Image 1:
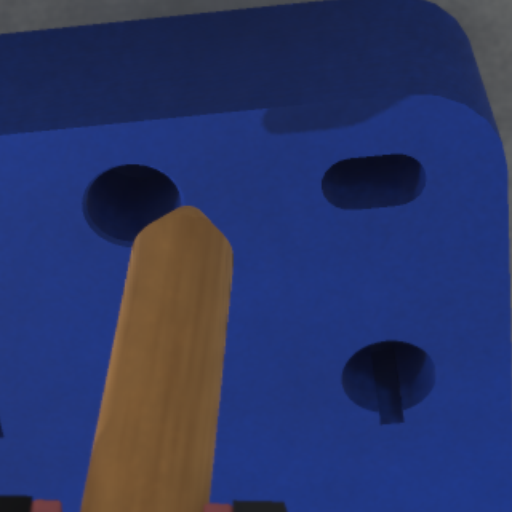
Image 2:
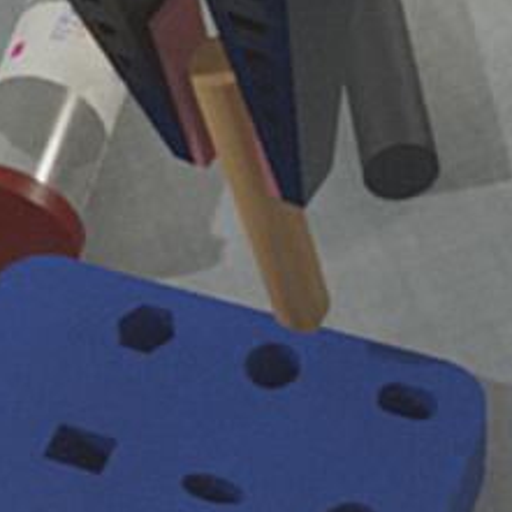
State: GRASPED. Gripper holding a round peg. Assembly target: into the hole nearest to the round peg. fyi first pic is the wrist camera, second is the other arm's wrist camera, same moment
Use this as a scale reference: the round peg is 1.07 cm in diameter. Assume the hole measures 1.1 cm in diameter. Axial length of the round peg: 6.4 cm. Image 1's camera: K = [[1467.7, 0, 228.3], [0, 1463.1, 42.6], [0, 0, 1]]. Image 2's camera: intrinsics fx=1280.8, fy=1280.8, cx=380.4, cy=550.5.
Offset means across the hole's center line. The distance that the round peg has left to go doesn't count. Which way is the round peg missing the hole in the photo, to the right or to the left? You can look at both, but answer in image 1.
It's missing it to the right.
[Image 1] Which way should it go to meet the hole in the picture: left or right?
Left
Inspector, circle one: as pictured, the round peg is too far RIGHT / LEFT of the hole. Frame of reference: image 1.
Right
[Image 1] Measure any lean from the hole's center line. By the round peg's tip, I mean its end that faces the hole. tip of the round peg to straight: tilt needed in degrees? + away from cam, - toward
+2°
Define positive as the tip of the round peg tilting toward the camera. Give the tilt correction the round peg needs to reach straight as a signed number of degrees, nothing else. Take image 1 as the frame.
-2
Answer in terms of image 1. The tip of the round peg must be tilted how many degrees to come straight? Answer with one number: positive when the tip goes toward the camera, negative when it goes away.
-2°
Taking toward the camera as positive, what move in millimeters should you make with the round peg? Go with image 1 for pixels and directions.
-5.3 mm
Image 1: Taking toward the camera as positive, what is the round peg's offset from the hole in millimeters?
5.3 mm
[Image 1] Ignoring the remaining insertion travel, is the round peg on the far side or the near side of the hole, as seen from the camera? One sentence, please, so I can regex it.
It is on the near side.
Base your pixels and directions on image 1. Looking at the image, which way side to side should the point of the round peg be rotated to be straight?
Left
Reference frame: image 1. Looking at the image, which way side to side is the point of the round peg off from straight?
Right
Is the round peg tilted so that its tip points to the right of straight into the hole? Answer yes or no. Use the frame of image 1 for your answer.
yes
